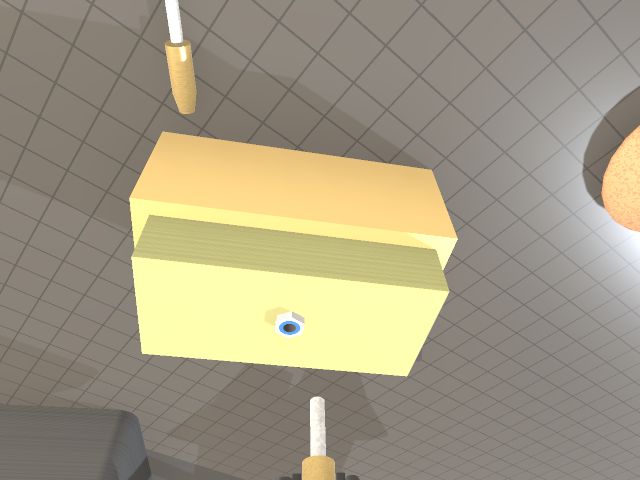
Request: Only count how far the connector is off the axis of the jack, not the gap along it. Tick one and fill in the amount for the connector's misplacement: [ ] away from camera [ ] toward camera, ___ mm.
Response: Toward camera, 1.8 mm

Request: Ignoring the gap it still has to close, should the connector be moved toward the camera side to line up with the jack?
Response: No

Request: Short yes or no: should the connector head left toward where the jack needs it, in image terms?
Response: Yes

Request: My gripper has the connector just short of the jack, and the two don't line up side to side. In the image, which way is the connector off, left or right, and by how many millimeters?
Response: Right, 8.6 mm
